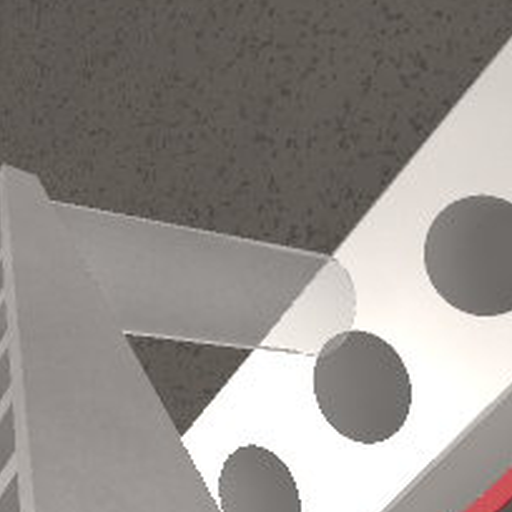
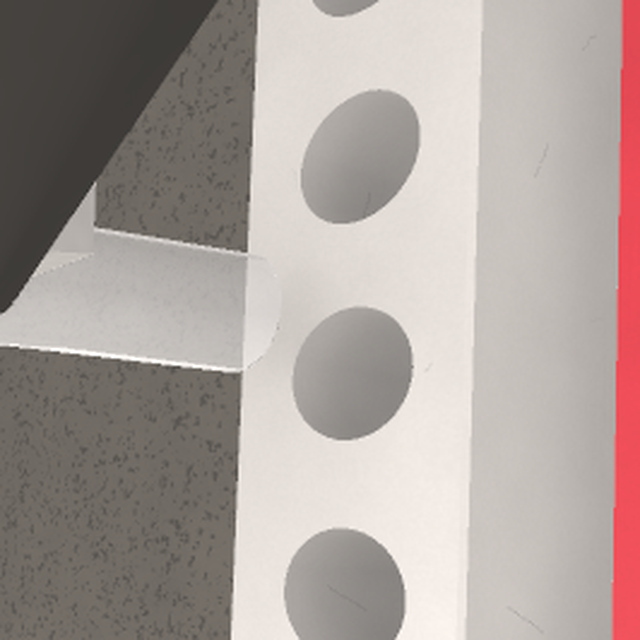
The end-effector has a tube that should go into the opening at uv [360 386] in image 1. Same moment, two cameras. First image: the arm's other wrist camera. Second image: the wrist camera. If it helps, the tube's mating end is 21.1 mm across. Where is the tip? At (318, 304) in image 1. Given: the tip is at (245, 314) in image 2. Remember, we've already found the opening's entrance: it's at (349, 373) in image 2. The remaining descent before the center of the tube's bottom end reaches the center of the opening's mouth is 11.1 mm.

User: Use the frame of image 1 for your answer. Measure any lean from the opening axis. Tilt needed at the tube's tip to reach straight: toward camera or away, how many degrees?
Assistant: Away, 7°

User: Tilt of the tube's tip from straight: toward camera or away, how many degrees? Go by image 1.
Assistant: Toward, 7°

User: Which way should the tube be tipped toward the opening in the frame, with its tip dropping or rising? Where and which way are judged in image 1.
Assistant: rising

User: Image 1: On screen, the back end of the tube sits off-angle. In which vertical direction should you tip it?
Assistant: Down
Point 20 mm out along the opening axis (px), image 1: (302, 393)
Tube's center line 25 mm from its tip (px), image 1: (227, 290)
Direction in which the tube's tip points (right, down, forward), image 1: [0.85, 0.19, 0.49]
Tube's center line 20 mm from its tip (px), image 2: (149, 300)
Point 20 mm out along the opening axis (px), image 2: (270, 357)
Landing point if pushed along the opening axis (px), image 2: (286, 323)
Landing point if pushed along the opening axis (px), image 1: (348, 304)

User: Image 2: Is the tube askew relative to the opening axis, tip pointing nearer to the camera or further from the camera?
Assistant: Nearer

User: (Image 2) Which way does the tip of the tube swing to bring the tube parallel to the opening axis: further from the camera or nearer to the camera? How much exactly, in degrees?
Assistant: Further, 10°
